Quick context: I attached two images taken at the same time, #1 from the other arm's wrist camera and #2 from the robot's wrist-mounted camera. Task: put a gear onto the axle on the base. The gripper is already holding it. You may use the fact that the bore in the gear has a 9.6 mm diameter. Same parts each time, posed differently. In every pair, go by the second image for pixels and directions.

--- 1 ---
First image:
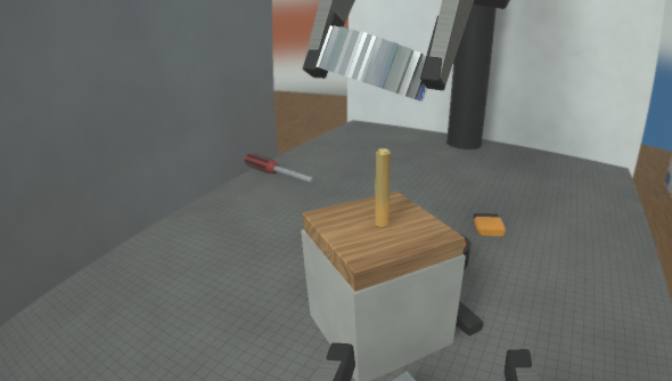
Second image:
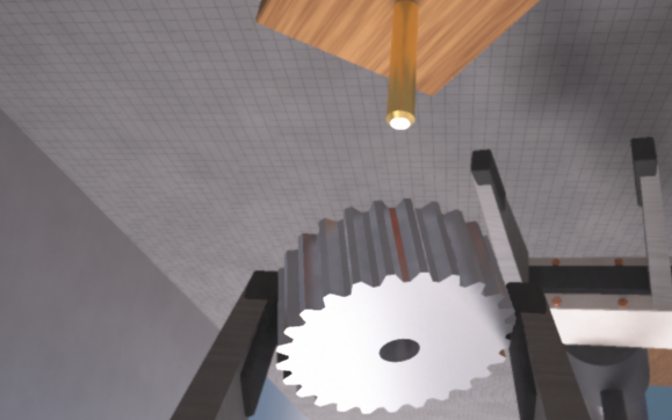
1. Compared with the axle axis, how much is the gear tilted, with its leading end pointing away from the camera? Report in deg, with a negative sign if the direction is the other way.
16

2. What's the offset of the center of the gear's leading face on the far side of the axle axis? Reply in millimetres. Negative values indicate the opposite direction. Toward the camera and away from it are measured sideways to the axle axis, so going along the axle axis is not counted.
13
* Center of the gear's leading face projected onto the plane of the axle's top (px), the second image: (393, 149)

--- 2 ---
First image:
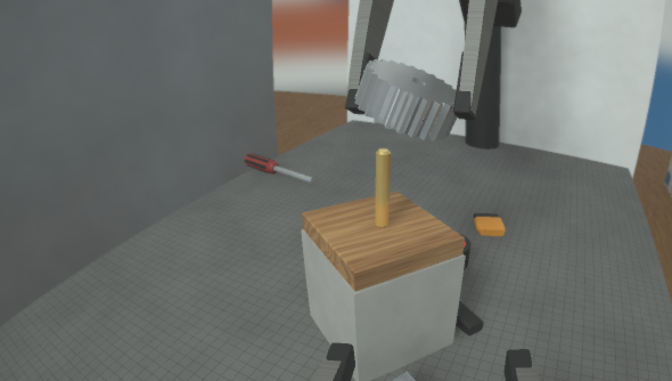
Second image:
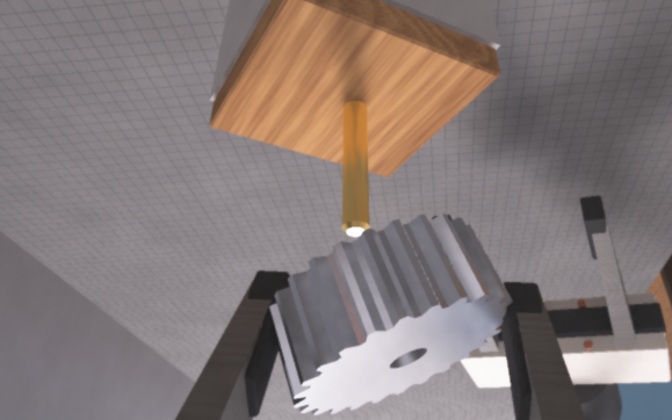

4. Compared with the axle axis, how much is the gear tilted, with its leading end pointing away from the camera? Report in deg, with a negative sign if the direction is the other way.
2

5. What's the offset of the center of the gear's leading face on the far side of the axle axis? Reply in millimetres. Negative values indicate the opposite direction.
-11
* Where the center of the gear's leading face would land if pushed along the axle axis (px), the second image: (374, 212)

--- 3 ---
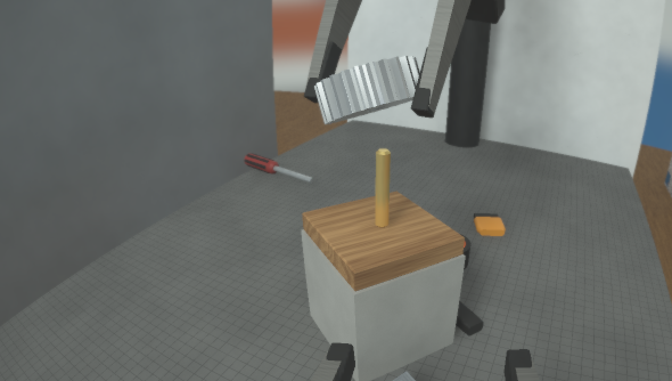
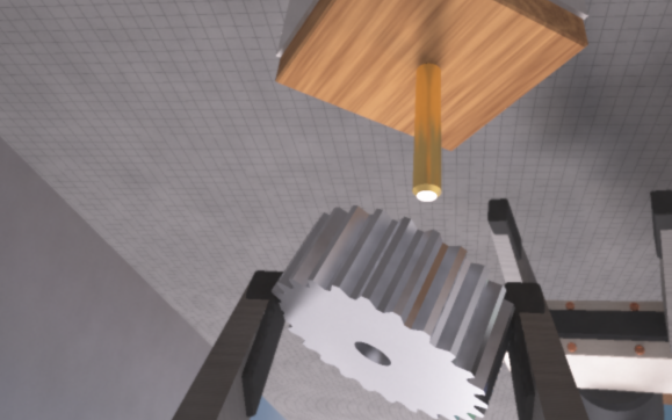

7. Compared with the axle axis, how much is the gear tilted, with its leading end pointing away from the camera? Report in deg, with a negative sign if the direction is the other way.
6

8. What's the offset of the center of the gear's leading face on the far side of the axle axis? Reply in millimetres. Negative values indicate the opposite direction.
2
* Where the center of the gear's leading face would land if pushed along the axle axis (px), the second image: (411, 199)

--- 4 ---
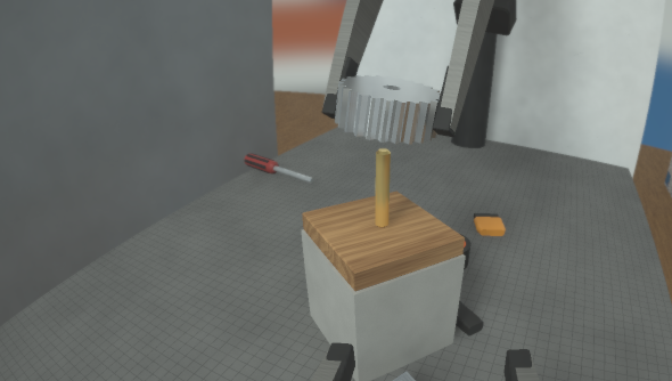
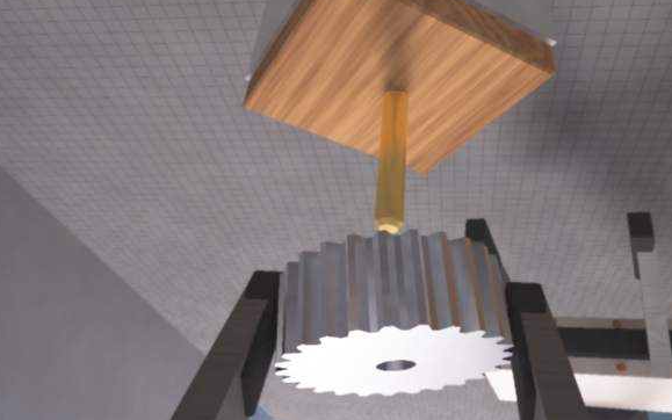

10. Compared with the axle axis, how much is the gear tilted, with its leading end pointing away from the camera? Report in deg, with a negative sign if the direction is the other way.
0

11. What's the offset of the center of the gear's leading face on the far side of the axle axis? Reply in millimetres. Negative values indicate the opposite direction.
-1
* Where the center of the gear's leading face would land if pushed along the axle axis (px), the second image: (392, 227)

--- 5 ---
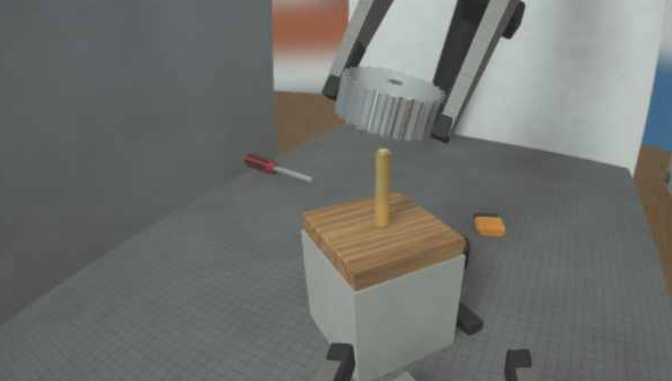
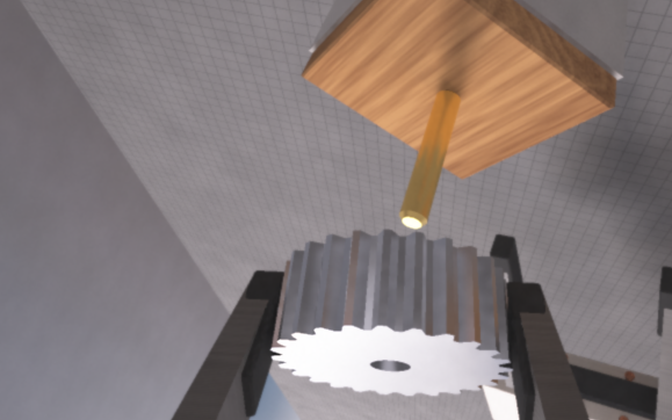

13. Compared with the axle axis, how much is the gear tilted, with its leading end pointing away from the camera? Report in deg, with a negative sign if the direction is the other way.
1

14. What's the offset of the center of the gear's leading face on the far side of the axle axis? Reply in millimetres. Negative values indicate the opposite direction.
-2
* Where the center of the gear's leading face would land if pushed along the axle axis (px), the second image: (412, 219)
